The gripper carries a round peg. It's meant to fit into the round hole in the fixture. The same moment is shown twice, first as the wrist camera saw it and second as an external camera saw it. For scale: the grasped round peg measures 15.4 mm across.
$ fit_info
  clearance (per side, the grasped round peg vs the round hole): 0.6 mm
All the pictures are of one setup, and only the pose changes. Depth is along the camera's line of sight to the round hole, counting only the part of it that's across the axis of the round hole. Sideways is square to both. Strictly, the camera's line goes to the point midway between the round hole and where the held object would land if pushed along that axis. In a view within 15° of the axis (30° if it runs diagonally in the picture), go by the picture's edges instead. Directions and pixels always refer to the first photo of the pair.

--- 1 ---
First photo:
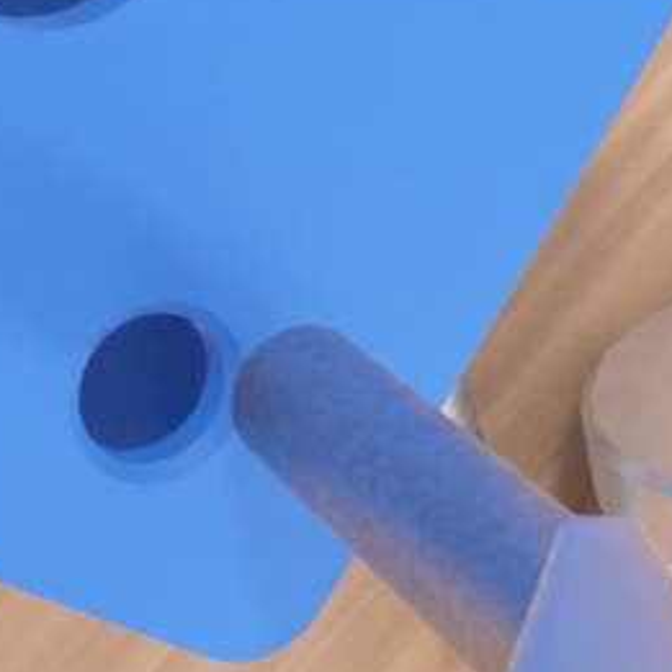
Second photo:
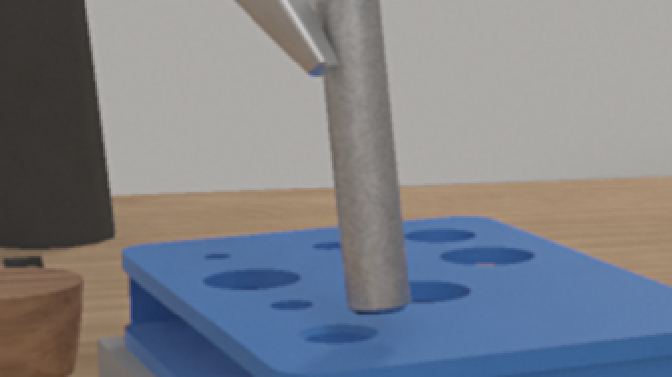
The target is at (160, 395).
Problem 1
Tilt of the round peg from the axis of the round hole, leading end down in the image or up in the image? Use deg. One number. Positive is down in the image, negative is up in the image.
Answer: -3.7
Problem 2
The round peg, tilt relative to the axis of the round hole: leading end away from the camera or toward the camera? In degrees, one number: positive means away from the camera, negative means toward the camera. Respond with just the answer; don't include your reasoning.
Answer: 4.1
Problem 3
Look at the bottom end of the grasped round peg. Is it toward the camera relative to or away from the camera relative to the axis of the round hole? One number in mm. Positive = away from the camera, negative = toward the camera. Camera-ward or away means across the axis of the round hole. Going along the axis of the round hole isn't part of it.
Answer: 7.9
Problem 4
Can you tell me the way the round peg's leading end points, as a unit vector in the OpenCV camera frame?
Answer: [-0.51, -0.48, 0.71]

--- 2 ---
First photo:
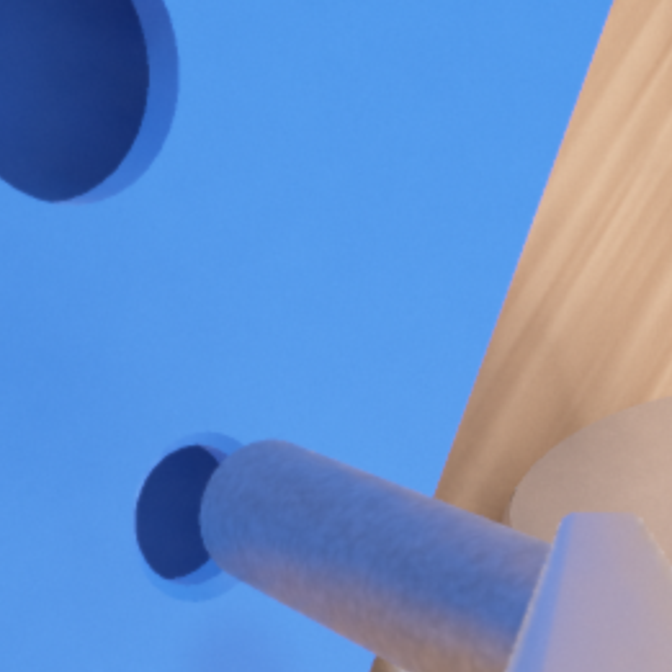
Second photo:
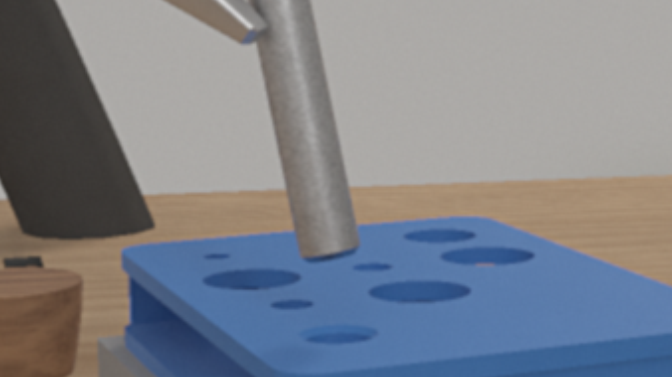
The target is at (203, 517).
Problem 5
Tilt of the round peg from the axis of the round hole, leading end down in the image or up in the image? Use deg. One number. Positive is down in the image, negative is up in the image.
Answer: -6.0
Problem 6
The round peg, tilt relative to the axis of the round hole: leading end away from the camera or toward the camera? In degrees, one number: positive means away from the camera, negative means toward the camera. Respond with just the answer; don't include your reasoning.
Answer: 10.1
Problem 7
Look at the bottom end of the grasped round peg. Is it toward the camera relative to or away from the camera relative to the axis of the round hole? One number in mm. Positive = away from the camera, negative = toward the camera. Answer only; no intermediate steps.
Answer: -7.0
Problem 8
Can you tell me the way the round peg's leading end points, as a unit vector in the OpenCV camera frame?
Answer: [-0.58, -0.28, 0.76]

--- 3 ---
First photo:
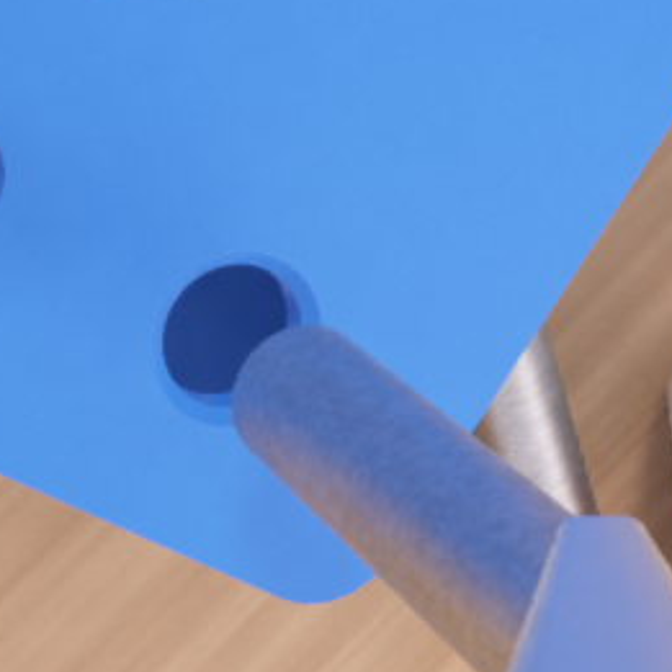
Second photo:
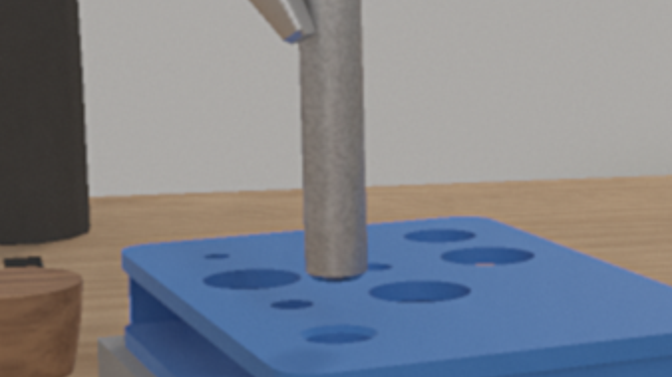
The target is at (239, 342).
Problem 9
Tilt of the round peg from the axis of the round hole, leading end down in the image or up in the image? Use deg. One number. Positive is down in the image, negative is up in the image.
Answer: 0.0
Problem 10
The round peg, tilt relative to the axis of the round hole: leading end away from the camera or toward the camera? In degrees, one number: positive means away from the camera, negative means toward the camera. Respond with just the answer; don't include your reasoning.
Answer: 0.0
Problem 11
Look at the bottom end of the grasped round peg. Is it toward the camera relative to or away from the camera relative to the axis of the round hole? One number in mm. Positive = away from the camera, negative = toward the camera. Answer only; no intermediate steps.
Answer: 0.0
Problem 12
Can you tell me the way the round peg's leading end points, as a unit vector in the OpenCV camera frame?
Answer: [-0.51, -0.48, 0.71]

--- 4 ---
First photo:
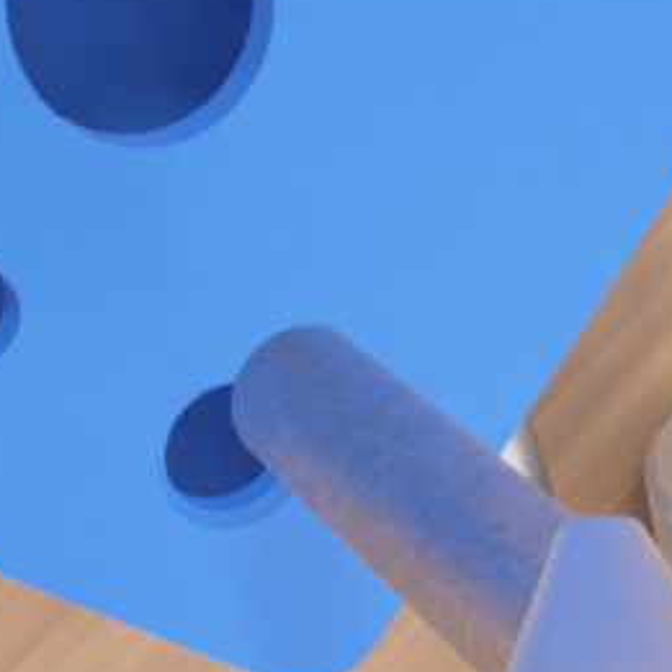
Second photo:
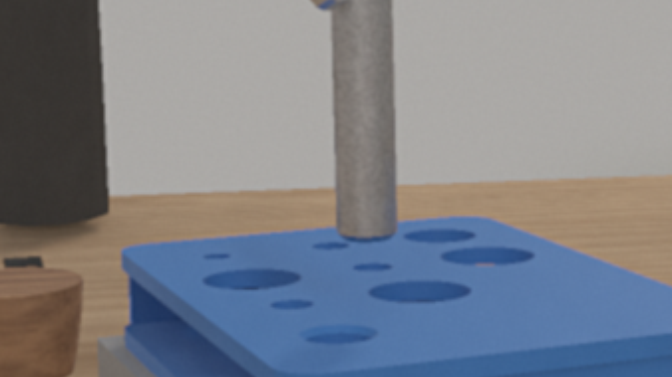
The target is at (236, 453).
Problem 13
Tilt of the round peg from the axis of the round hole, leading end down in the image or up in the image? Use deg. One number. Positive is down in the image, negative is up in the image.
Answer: 0.0
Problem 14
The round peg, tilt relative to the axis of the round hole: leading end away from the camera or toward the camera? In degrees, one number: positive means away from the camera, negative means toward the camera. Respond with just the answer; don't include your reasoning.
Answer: 0.0
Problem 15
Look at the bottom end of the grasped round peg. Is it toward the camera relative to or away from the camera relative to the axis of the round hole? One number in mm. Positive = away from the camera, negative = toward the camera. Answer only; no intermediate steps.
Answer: -13.9
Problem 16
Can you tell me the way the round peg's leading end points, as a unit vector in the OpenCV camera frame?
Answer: [-0.51, -0.48, 0.71]
